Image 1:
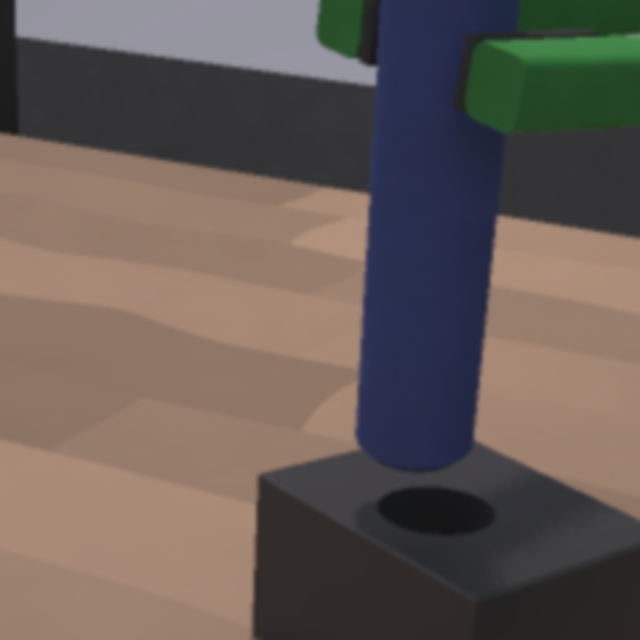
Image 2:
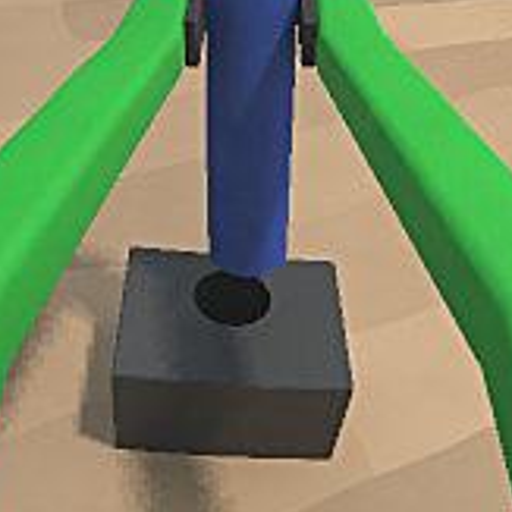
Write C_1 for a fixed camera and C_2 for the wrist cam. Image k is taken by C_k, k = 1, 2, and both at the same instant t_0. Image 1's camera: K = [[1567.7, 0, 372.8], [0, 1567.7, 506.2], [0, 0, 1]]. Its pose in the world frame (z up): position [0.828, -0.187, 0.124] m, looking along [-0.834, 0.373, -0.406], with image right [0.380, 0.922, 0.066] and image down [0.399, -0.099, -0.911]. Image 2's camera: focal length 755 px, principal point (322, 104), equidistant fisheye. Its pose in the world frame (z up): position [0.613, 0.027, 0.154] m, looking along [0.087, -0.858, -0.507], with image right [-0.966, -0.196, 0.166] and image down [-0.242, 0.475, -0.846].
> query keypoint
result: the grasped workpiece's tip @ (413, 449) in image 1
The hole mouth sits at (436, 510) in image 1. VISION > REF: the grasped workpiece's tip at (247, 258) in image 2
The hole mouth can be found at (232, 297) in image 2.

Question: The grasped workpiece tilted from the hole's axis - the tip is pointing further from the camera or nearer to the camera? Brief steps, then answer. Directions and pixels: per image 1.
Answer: If it were straight, the grasped workpiece would be seen about 68° from end-on
It's seen about 61° from end-on
Its rear end leans 68 - 61 = 7° nearer to the camera, so its tip points further from the camera
So: further

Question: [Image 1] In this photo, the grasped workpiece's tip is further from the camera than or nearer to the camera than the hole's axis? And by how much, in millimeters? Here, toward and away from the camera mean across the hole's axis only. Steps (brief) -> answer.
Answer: Image 1: tip at (413, 449), hole at (436, 510)
Image 2: tip at (247, 258), hole at (232, 297)
Let g be the gap along the axis, d the offset away from image 1's camera, and s the offset to the right in image 1
s ≈ -4.2 mm
In image 1 it looks 8.6 mm out along the axis: 0.91 g + 0.41 d = 8.6
In image 2 it looks 2.3 mm across the axis (right is positive): 0.79 d - 0.61 s = 2.3
Solving: g = 9.6 mm, d = -0.3 mm
So: nearer, 0.3 mm
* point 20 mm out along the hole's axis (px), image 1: (447, 383)
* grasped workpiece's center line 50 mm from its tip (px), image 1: (440, 115)
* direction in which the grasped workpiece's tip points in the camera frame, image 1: [-0.06, 0.85, 0.52]
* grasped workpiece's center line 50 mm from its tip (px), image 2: (250, 48)
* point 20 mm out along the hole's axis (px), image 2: (240, 231)
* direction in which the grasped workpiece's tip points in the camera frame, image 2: [-0.06, 0.89, 0.44]
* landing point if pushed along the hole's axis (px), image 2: (243, 287)
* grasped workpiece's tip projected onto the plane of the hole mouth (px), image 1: (408, 508)

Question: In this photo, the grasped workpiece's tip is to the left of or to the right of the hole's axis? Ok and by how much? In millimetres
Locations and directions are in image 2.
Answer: right, 2.2 mm

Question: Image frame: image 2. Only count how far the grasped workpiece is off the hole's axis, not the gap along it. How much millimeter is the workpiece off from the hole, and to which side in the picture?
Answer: 2.2 mm to the right

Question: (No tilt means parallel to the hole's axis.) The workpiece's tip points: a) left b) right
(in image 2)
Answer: b

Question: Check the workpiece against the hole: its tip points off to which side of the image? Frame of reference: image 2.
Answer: Right
